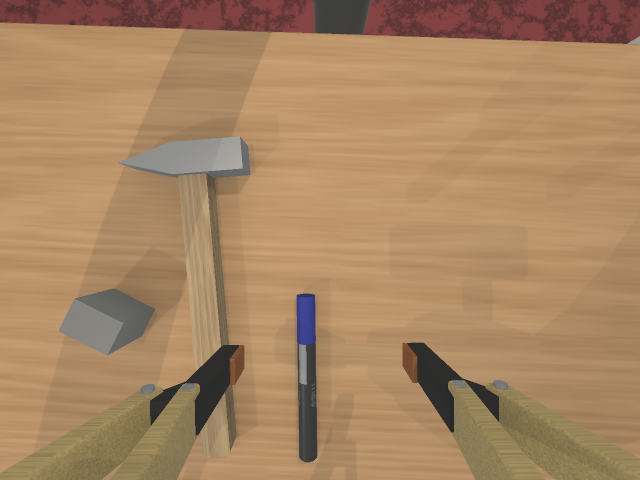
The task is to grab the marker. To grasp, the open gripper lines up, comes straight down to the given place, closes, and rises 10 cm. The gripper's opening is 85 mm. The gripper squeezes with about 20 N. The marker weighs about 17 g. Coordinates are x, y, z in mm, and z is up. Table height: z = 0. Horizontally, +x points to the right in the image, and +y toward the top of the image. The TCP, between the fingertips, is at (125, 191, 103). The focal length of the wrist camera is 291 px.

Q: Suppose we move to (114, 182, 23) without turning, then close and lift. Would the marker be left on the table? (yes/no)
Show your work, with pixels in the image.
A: Open fingertips: (257, 326) and (361, 325)
Their height above the table: 23 mm
Way in: clear.
Between the pads: nothing. They close 6 mm short of it.
Answer: yes
